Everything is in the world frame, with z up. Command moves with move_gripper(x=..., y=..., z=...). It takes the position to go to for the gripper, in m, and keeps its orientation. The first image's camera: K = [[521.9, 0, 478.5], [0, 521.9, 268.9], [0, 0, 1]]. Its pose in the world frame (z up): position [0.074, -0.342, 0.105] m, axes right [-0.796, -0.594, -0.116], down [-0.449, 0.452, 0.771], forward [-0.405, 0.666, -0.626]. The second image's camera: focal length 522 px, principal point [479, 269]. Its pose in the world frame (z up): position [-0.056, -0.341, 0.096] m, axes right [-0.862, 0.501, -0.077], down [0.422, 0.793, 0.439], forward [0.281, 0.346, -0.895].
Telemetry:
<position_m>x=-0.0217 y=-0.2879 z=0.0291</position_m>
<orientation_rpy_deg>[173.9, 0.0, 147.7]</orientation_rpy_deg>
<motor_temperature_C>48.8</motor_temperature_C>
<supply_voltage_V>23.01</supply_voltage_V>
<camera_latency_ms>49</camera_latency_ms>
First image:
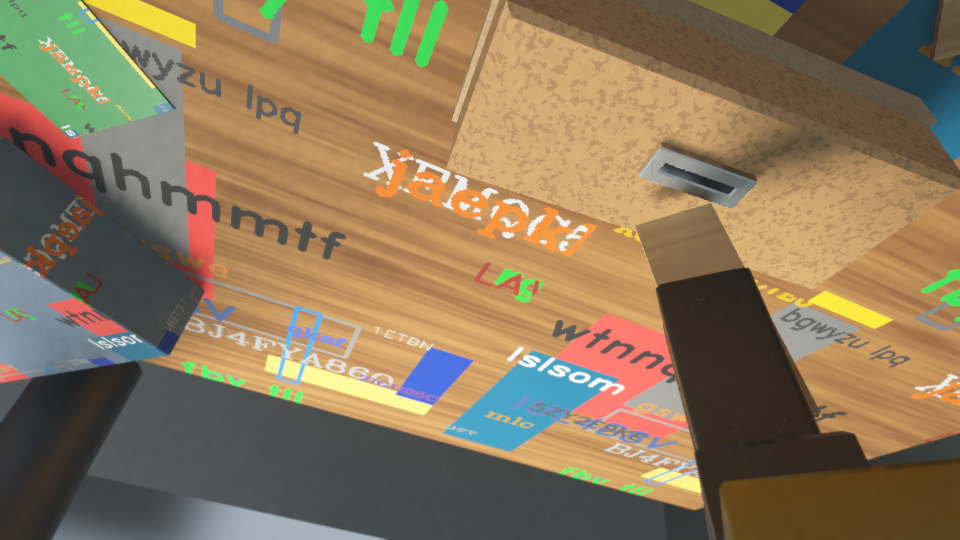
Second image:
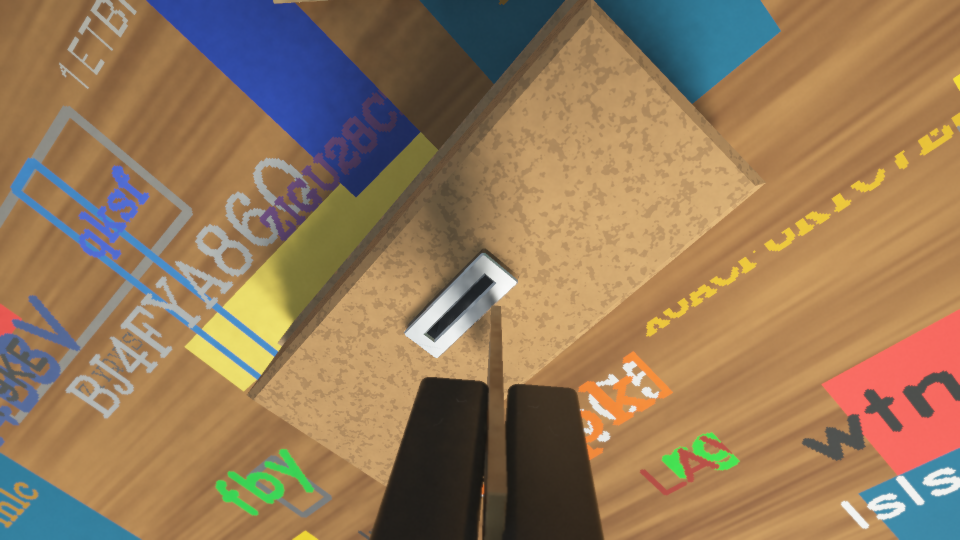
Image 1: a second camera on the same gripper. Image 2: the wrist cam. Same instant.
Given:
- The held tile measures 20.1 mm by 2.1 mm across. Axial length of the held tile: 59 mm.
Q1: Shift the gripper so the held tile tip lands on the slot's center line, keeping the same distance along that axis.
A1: move_gripper(x=-0.0186, y=-0.2985, z=0.0291)
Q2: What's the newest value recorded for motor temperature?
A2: 48.8 C
